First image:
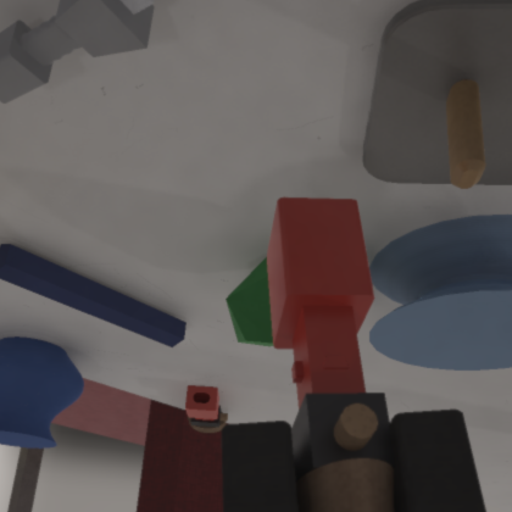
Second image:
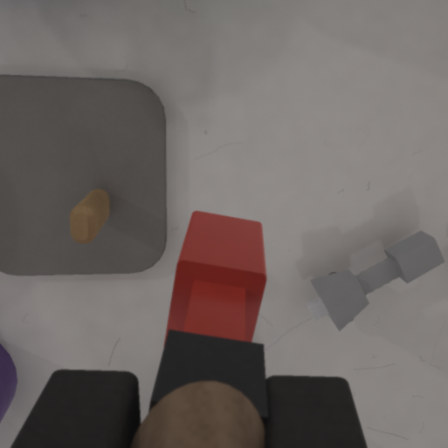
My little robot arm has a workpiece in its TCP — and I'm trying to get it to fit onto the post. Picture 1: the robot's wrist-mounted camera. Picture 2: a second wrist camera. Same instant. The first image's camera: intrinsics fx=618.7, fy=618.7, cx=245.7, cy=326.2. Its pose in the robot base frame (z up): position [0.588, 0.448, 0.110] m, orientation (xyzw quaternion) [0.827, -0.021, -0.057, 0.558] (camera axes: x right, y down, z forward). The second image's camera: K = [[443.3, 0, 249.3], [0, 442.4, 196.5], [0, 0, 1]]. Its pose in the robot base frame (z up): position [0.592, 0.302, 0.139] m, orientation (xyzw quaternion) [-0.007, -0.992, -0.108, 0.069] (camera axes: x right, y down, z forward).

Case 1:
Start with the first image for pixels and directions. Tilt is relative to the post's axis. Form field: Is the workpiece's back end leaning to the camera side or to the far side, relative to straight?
The back end leans 7° to the camera side.
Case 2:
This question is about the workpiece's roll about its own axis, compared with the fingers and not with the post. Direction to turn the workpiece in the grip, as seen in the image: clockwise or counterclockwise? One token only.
counterclockwise
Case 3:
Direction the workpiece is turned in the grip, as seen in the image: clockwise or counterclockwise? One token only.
clockwise
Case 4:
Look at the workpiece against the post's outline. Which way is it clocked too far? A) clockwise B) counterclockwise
A
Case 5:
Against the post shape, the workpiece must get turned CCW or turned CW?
CCW
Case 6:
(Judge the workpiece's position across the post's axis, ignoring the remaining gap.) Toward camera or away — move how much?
7.7 mm away from the camera.
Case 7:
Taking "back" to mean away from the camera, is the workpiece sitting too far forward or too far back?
too far forward
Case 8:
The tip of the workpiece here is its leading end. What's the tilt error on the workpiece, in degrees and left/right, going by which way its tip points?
8° left
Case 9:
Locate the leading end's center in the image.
(309, 229)
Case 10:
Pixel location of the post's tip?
(468, 179)
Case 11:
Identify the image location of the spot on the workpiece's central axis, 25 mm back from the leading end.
(322, 334)
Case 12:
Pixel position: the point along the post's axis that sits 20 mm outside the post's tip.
(474, 262)
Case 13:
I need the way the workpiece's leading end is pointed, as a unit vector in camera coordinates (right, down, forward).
[-0.04, -0.86, 0.51]
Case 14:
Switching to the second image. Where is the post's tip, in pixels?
(81, 226)
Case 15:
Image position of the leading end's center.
(220, 254)
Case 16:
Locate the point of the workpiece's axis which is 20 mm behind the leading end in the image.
(214, 305)
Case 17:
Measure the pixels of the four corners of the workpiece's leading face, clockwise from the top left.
(192, 209), (263, 221), (246, 296), (179, 285)
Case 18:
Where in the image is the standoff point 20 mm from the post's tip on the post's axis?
(59, 253)
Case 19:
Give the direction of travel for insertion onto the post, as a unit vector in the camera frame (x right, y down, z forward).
[-0.14, -0.21, 0.97]
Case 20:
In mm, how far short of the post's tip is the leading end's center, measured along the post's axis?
15.0 mm
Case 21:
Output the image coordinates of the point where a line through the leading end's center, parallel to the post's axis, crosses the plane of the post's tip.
(216, 235)
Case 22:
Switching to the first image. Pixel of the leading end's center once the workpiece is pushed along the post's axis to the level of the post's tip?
(311, 169)
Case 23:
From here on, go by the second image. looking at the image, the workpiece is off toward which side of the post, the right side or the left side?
the right side
